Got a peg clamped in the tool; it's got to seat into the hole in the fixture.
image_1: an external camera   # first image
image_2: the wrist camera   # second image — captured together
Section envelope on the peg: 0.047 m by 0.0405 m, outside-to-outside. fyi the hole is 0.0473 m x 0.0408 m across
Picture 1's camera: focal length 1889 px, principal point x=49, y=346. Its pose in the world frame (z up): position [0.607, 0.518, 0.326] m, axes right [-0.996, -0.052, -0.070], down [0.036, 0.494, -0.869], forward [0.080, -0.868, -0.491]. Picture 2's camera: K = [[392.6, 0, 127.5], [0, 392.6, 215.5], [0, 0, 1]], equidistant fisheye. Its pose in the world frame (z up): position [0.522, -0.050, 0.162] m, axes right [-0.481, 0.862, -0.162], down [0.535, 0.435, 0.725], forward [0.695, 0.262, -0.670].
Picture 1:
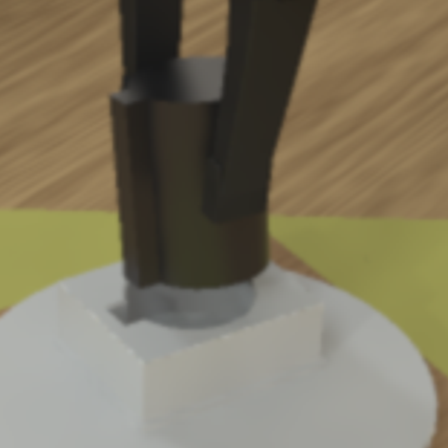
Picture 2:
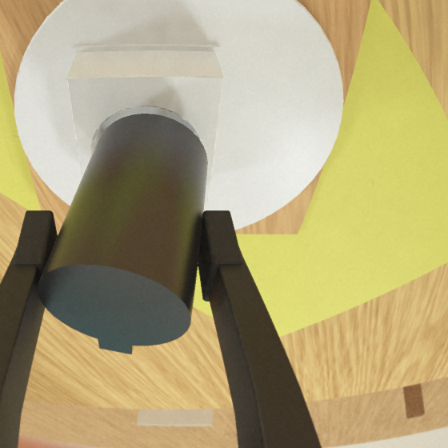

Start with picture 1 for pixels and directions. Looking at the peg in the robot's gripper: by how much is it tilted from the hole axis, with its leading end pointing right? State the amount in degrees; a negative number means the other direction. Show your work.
Leading end at x=206, y=261
50 mm back along its center line: x=197, y=112
If it were straight, that would be at x=211, y=120
The difference has a component of 14.2 px left
At about 3.32 px/mm, that's 14.2 / 3.32 = 4.3 mm
Its rear end leans asin(4.3 / 50) = 5° that way, so its leading end points right
=> 5

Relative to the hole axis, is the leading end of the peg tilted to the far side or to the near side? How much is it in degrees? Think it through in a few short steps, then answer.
If it were straight, the peg would be seen about 58° from end-on
It's seen about 65° from end-on
Its rear end leans 65 - 58 = 7° to the far side, so its leading end points to the near side
=> Near side, 7°

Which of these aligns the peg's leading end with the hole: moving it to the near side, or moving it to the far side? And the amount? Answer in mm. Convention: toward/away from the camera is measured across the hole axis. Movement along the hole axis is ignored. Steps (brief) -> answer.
Picture 1: leading end at x=206, y=261, hole at x=189, y=291
Picture 2: leading end at x=151, y=161, hole at x=146, y=153
Let g be the gap along the axis, d the offset away from picture 1's camera, and s the offset to the right in picture 1
s ≈ 5.0 mm
In picture 1 it looks 9.7 mm out along the axis: 0.84 g + 0.55 d = 9.7
In picture 2 it looks 1.9 mm across the axis (right is positive): -0.85 d + 0.52 s = 1.9
Solving: g = 11.0 mm, d = 0.8 mm
=> Near side, 0.8 mm

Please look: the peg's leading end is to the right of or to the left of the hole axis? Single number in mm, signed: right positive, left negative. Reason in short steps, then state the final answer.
Leading end at x=206, y=261, hole at x=189, y=291
Gap along the axis ≈ 11.0 mm
Pushed straight in, it lands at x=205, y=290
Its miss has a component of 15.7 px right
Scale that way ≈ 3.15 px/mm
Offset = 15.7 / 3.15 = 5.0 mm
=> 5.0

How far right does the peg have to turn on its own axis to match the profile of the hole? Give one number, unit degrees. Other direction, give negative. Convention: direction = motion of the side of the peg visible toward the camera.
2

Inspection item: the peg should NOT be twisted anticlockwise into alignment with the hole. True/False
False
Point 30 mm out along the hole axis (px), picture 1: x=191, y=210
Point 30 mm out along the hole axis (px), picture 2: x=144, y=208
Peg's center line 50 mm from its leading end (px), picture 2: x=121, y=277
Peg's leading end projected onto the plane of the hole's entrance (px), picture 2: x=151, y=143
